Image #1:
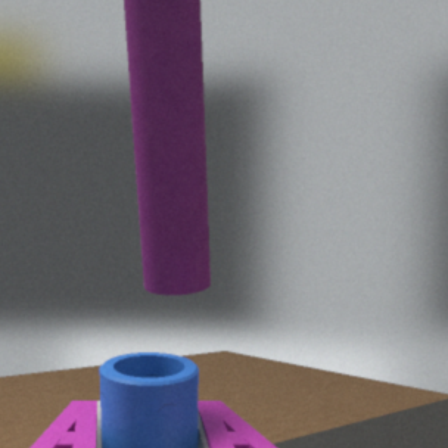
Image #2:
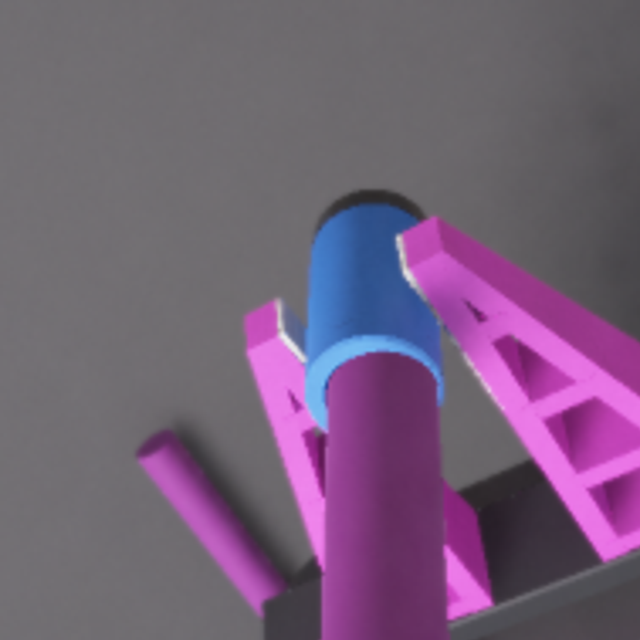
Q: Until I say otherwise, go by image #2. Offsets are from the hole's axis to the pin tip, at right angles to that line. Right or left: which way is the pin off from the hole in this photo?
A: It's off to the right.
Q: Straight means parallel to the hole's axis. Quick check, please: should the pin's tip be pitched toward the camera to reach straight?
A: No
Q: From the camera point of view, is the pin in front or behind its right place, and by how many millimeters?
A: In front, 9.4 mm
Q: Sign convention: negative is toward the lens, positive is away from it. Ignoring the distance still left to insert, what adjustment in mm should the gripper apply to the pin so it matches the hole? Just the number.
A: 9.4
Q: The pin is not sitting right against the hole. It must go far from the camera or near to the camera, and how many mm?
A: Far from the camera, by 9.4 mm.
